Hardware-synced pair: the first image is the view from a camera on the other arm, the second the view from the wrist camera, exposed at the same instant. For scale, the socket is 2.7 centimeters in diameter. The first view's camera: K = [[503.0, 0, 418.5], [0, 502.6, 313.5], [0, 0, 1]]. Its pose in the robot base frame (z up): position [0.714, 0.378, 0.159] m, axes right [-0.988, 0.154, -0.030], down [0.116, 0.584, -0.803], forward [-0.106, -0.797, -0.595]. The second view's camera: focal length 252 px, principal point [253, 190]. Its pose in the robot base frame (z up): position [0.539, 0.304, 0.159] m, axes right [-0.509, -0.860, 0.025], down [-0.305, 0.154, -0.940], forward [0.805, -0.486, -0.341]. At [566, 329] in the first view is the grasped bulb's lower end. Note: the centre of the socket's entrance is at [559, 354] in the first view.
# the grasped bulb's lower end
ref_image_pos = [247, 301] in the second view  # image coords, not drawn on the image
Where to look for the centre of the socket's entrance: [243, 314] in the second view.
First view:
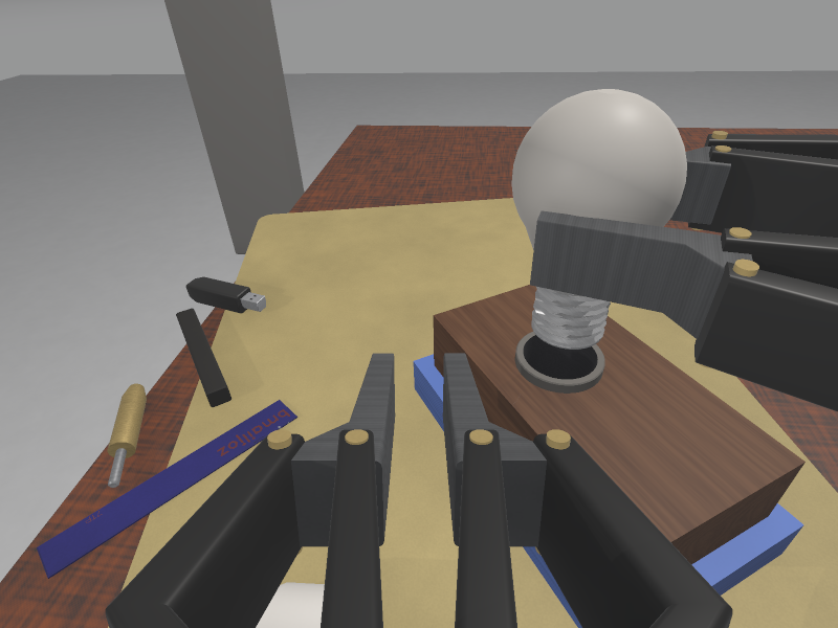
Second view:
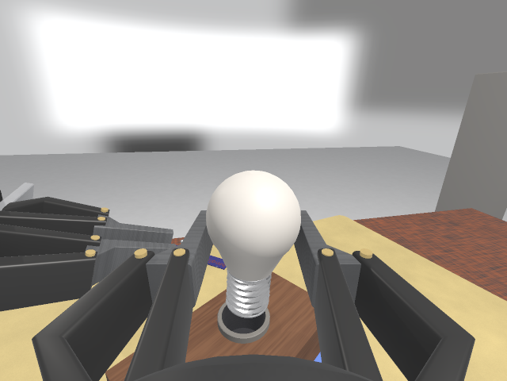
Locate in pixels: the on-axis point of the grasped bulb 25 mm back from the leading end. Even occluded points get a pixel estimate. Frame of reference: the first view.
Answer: [577, 268]
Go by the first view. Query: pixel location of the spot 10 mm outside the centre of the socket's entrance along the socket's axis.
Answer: [563, 333]
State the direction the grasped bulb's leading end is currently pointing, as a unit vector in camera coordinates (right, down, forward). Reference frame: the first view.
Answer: [0.01, 0.83, 0.56]
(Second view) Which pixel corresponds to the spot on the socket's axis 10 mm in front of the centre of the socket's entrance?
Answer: [243, 301]
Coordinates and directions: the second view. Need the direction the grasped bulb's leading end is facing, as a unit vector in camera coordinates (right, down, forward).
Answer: [-0.07, 0.94, 0.34]
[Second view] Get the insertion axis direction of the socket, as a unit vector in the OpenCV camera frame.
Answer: [-0.02, 0.94, 0.34]
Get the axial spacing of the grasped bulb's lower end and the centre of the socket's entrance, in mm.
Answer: 10.5 mm
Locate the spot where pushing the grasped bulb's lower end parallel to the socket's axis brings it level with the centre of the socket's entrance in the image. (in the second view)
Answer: [246, 315]
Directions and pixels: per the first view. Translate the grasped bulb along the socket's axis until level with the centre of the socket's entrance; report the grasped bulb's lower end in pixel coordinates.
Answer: [562, 351]
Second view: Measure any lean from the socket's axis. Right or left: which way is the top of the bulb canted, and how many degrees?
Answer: Right, 2 degrees
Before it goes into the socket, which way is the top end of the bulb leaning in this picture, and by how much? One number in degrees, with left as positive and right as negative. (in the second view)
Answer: -2°
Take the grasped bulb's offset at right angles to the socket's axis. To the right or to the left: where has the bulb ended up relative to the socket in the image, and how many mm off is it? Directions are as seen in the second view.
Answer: To the right, 1.9 mm
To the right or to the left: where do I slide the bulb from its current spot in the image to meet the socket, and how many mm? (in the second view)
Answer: To the left, 1.9 mm
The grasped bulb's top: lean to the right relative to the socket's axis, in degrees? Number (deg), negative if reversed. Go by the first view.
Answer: 0
